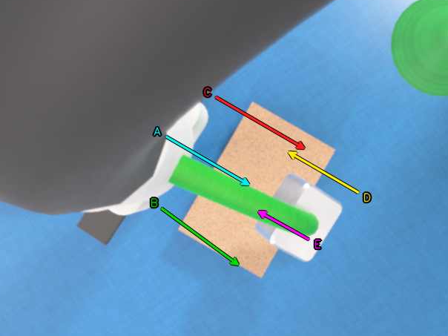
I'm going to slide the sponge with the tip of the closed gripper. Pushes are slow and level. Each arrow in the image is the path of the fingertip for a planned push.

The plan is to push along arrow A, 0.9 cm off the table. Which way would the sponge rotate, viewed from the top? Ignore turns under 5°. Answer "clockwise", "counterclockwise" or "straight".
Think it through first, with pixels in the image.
The push goes from [166, 136] to [248, 184].
In the image, it goes mostly right.
The center of mass is at [257, 189].
The push's line passes through the center of mass.
Pushing right, through the center of mass, slides it with almost no turn.
Answer: straight
